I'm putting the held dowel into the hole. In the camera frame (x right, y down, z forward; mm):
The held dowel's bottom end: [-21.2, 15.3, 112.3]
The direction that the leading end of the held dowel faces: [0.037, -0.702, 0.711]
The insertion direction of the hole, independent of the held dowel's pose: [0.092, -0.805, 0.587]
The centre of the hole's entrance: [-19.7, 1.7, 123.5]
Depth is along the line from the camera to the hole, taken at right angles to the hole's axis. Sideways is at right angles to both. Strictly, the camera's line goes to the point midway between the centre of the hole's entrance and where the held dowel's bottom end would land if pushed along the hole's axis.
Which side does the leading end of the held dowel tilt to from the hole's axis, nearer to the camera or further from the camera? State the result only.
Further
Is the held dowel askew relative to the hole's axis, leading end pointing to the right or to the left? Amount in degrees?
1 degree left
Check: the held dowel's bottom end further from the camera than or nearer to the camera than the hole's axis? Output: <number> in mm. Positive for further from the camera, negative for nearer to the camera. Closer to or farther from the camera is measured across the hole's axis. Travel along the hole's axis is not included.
-1
